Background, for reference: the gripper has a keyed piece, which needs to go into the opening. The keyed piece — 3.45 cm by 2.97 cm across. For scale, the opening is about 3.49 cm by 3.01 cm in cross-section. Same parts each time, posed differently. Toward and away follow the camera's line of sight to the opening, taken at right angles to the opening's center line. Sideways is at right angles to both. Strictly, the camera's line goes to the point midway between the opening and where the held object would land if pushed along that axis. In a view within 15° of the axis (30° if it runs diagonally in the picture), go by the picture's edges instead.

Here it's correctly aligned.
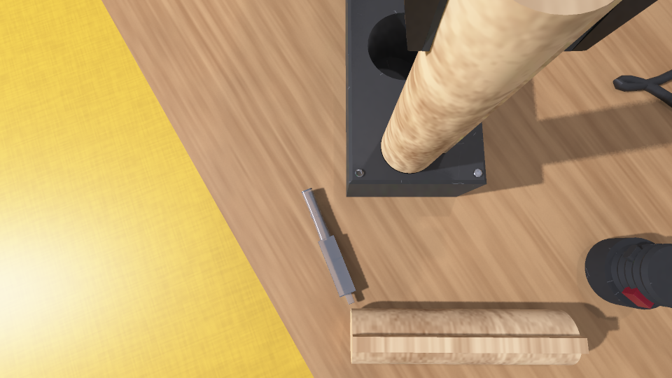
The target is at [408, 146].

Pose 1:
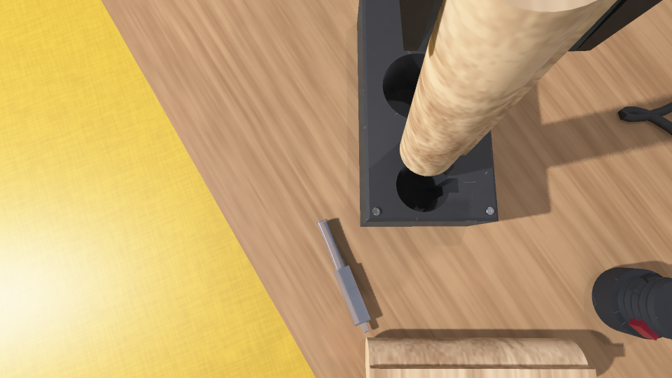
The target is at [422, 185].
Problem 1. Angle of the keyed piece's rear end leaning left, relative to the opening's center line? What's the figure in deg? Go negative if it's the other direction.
5

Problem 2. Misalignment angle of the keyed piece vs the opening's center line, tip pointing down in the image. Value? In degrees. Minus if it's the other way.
1

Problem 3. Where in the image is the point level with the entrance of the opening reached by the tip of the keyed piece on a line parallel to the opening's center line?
[422, 155]

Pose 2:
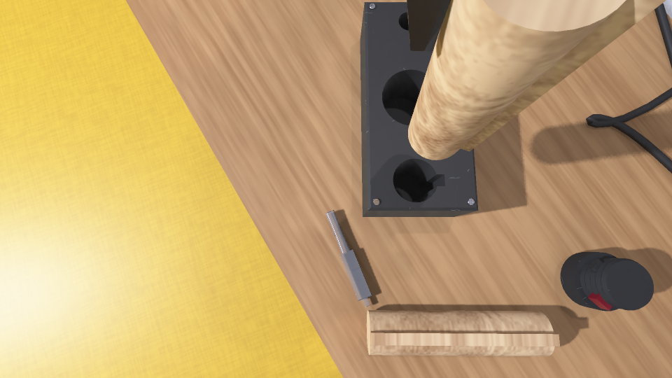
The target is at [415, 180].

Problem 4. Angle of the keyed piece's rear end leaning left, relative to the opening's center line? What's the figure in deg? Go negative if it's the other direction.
7

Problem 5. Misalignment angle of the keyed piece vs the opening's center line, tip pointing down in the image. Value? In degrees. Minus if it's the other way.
-4

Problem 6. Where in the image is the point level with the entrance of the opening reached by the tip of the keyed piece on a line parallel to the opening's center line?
[414, 157]

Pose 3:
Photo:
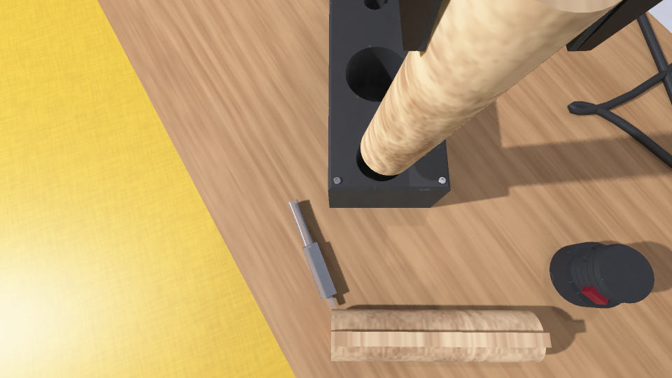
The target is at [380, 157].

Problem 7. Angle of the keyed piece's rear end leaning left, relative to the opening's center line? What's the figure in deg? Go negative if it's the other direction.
-8

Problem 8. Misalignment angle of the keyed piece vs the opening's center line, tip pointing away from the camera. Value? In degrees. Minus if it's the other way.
3

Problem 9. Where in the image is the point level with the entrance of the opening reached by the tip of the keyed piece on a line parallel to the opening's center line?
[381, 165]

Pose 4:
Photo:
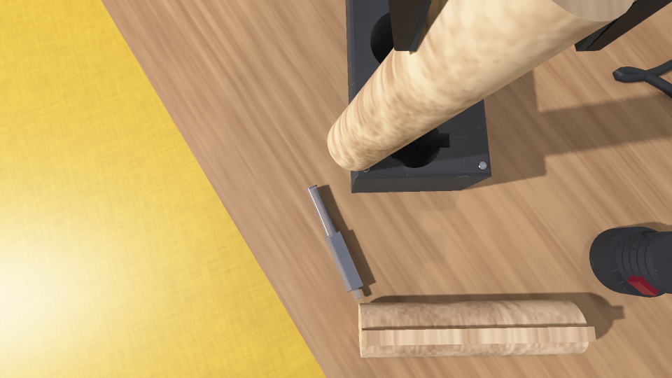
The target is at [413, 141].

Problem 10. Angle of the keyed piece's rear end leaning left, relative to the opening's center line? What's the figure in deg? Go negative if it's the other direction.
-14

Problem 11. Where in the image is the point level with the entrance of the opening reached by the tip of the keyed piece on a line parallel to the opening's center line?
[354, 146]

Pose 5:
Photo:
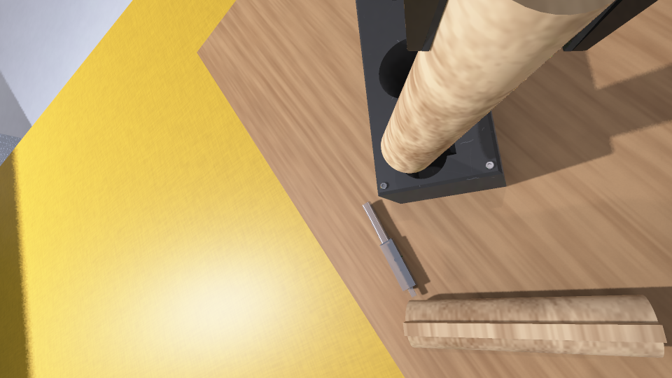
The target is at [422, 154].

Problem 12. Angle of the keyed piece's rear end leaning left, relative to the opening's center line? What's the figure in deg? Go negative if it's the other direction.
-29

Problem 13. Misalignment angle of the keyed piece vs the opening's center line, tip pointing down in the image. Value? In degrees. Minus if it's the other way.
0

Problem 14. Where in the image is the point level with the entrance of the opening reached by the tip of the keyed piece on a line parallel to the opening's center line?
[422, 158]

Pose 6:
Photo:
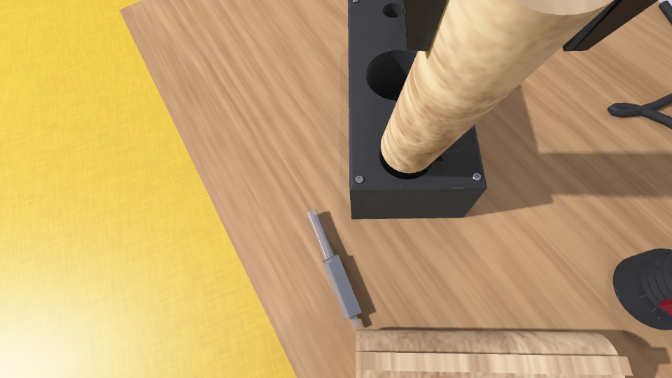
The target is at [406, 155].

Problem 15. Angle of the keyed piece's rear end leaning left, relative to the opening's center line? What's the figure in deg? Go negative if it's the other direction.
-8

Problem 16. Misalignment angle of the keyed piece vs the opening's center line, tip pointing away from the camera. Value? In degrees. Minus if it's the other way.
13

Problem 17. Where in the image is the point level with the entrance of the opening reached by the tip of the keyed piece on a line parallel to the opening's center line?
[406, 155]

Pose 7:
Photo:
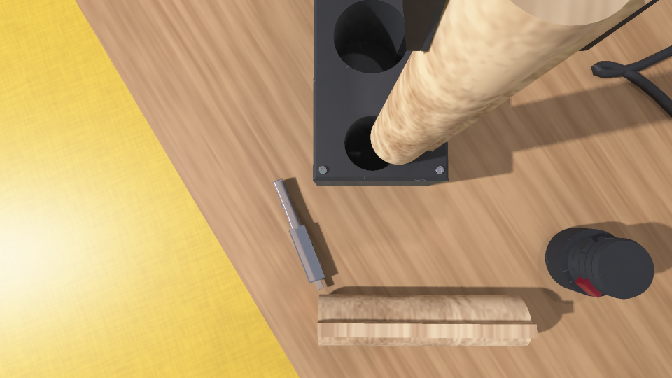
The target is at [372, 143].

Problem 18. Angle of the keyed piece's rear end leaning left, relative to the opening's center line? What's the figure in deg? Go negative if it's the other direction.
-3

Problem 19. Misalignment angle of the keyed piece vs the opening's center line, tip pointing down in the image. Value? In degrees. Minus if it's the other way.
4

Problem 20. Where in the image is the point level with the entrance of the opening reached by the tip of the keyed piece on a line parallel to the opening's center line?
[397, 138]
